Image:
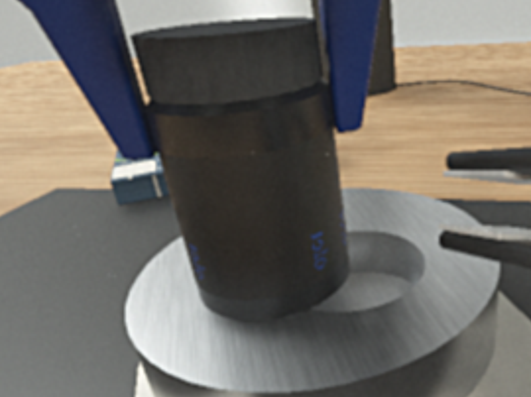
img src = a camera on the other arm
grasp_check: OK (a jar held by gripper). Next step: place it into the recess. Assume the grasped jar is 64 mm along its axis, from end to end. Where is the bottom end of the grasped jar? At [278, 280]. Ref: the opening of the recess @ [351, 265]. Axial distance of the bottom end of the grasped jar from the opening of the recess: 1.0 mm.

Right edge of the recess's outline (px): [422, 253]
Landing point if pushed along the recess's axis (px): [278, 283]
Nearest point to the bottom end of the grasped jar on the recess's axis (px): [351, 262]

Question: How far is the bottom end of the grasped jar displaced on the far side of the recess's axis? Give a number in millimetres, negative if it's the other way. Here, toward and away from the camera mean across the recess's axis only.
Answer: -2.4

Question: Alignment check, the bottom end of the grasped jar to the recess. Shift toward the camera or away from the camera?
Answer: Away

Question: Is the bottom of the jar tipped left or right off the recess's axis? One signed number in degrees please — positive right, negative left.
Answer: 0.0

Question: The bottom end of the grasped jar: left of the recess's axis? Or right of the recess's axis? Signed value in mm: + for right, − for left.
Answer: -20.1

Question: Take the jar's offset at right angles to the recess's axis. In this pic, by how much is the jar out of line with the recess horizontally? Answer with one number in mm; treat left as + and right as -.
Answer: +20.1 mm
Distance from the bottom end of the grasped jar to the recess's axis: 20.2 mm
